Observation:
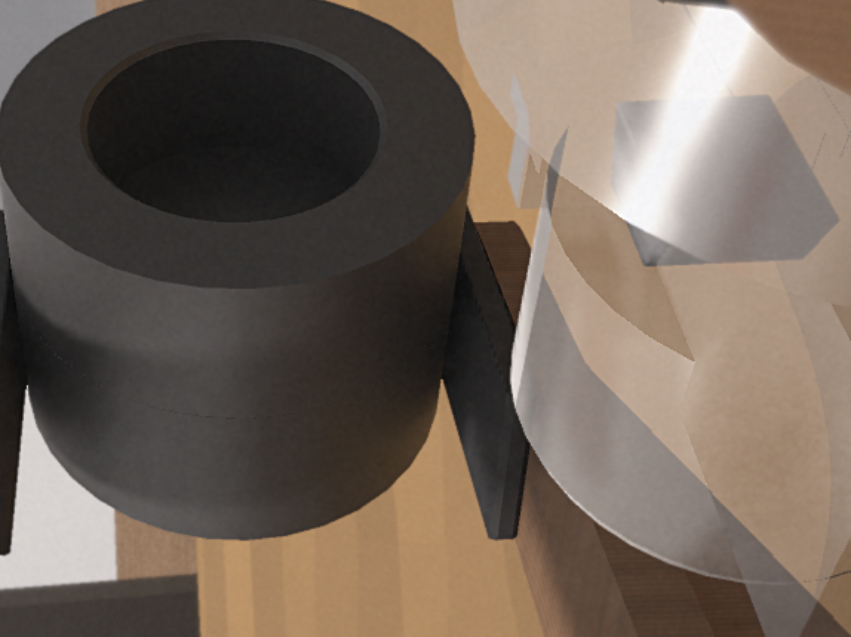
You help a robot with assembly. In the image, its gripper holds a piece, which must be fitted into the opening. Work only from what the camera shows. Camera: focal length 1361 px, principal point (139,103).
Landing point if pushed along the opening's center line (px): (698,453)
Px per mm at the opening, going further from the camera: 9.7
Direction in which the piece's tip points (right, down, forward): [0.05, 0.76, 0.65]
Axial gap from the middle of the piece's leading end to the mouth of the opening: 0.0032 m
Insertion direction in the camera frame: [0.04, 0.79, 0.61]
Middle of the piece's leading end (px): (712,411)

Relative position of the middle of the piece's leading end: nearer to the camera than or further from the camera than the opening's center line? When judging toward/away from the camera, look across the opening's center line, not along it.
Nearer

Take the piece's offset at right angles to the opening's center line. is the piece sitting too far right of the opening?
yes

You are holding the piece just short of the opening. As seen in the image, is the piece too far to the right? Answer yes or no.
Yes
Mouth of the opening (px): (232,118)
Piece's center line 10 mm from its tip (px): (763,268)

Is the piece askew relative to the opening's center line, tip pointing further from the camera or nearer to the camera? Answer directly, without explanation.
Further

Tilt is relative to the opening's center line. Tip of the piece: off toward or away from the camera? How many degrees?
Away, 3°
